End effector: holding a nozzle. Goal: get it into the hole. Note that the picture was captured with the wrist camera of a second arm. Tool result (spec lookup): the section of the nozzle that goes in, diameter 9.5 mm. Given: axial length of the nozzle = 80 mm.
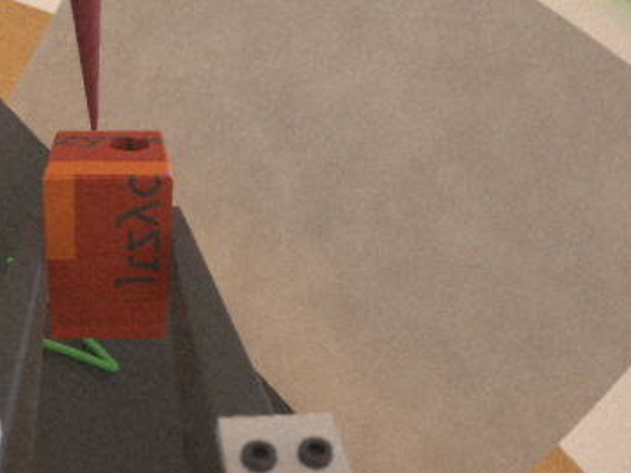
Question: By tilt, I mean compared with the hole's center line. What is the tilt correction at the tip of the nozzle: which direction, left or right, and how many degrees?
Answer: Left, 3°

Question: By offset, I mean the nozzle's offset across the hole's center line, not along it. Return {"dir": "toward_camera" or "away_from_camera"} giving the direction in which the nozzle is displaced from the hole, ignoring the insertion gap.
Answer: {"dir": "away_from_camera"}

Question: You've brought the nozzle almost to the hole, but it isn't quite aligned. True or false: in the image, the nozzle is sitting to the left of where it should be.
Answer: True

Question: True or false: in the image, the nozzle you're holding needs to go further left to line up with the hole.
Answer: False
